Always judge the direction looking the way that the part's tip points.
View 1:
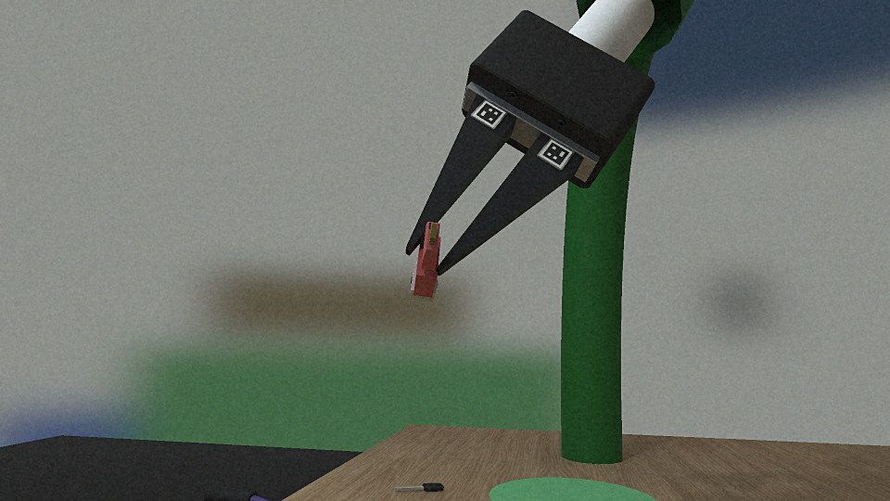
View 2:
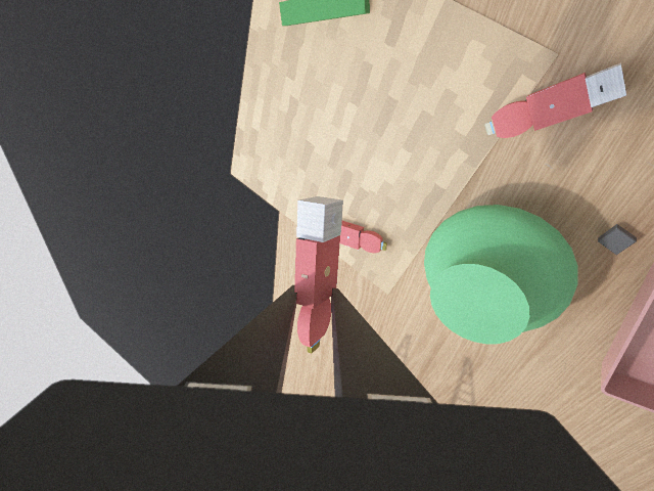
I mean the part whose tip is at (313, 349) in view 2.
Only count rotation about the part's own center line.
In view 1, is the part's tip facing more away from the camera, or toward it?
Toward
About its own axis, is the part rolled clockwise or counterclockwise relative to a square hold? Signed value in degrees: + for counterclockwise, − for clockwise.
-30
